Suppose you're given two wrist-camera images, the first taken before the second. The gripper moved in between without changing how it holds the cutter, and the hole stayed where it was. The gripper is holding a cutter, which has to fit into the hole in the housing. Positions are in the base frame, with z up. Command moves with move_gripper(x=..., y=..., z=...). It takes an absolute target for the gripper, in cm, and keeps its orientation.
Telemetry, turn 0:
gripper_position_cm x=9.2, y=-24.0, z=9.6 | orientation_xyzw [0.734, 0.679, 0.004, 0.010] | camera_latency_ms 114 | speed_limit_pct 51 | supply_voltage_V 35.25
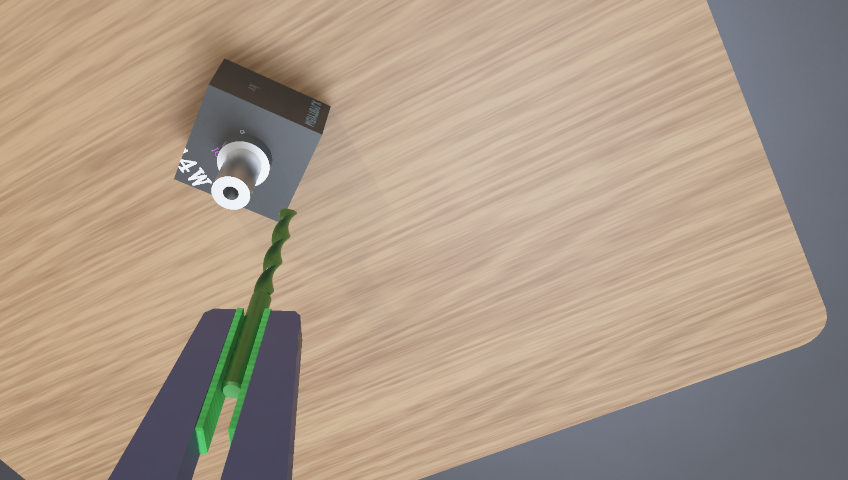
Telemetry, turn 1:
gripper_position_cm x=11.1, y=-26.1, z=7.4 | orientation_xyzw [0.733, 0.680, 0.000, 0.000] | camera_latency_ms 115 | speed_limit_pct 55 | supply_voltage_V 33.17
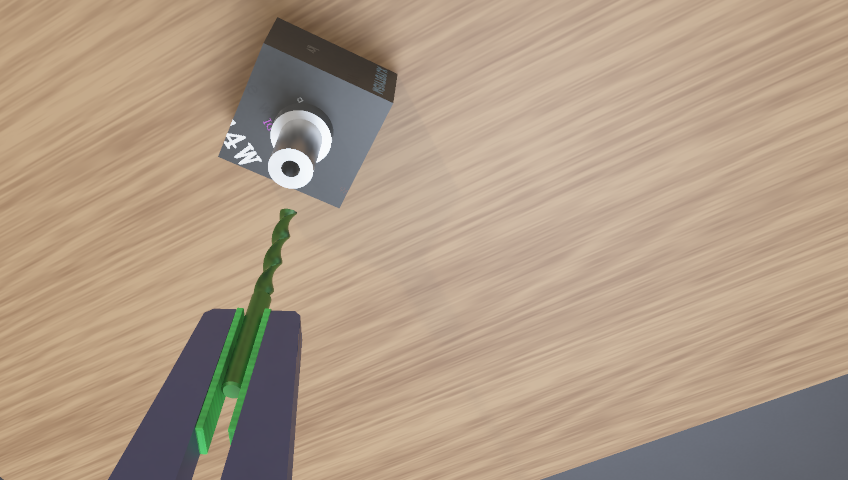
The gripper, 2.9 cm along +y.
move_gripper(x=11.1, y=-23.2, z=7.4)

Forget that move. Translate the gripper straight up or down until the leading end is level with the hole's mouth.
move_gripper(x=11.1, y=-26.1, z=6.7)

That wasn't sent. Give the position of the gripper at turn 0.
x=9.2, y=-24.0, z=9.6
